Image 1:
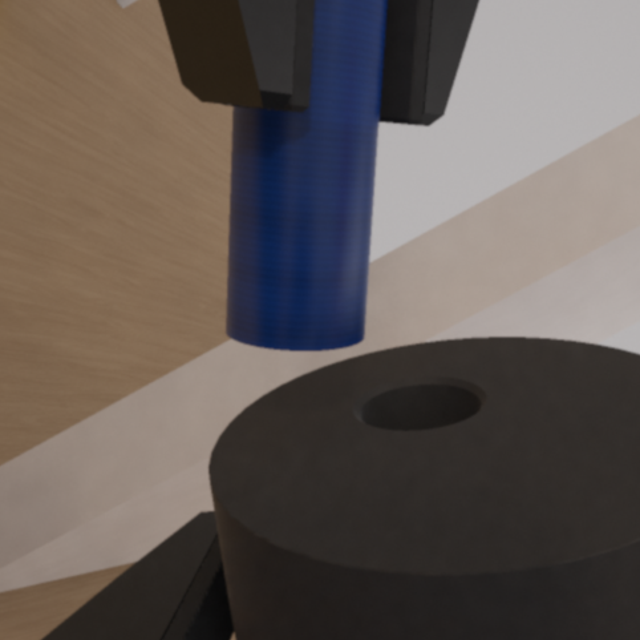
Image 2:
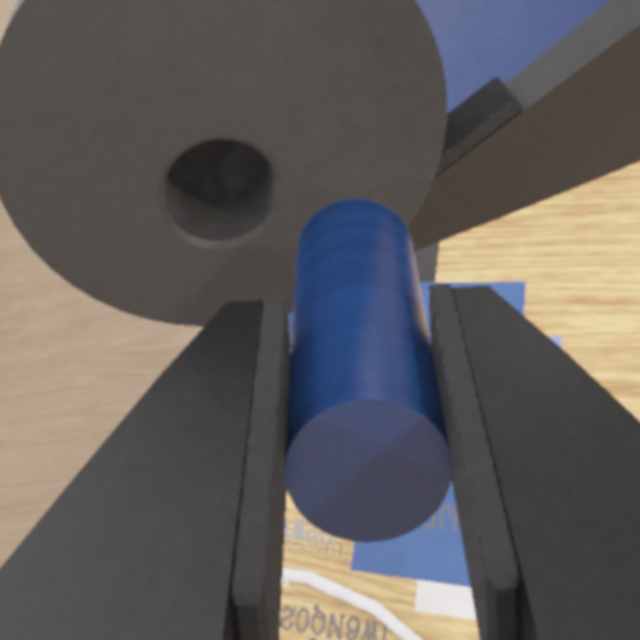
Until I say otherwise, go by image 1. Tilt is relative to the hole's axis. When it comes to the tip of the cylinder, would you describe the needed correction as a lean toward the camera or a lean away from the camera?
Away
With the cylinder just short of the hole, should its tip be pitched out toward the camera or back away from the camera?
Back away from the camera
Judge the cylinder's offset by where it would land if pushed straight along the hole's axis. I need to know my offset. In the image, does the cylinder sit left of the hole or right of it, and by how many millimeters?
Left of it, 11.9 mm
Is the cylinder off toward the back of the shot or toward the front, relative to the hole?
Toward the front
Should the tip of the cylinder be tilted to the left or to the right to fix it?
The tip should be tilted to the right.
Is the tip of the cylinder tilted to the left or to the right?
The tip is tilted to the left.
